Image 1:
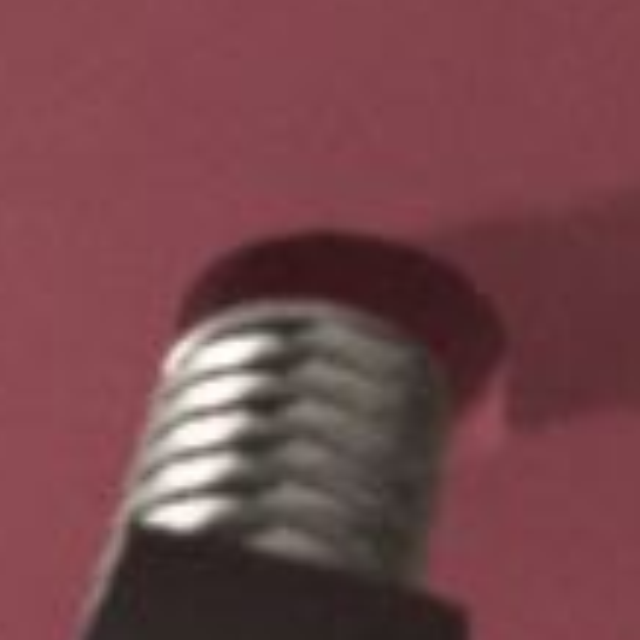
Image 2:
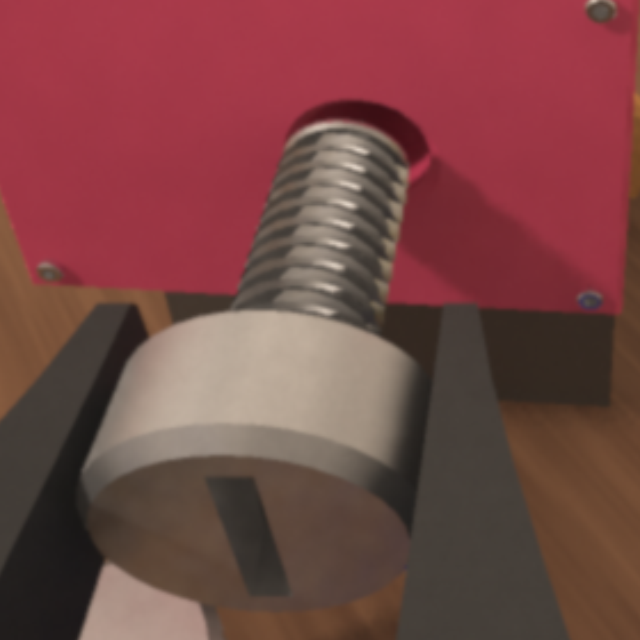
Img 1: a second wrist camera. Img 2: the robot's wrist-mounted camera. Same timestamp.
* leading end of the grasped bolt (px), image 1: (310, 394)
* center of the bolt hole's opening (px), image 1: (354, 360)
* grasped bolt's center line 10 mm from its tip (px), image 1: (280, 515)
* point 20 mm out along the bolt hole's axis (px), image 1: (272, 613)
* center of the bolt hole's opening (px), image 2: (362, 160)
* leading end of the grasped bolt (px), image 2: (346, 162)
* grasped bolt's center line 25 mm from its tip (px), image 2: (309, 310)
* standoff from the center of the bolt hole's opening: 3 mm
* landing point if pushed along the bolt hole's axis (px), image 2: (351, 150)
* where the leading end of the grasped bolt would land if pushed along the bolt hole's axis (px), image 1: (320, 365)

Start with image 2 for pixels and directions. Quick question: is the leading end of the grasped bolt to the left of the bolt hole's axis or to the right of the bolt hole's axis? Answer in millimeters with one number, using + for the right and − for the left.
-2

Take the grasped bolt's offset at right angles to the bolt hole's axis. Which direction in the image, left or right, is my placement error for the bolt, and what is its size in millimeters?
Left, 2 mm

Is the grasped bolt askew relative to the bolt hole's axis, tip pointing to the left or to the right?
left

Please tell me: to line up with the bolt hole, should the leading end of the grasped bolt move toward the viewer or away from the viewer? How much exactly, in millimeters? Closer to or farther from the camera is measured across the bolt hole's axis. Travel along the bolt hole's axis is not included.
1 mm away

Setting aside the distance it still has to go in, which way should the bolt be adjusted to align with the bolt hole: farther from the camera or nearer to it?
Farther

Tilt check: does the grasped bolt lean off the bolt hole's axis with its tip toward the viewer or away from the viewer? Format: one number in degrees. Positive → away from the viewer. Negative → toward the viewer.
-2.5

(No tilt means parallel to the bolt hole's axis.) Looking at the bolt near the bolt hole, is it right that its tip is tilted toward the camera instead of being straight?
Yes

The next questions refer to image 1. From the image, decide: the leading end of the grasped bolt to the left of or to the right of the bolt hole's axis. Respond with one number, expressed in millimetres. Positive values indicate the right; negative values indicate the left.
-2

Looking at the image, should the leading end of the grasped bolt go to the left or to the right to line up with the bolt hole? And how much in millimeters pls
2 mm right
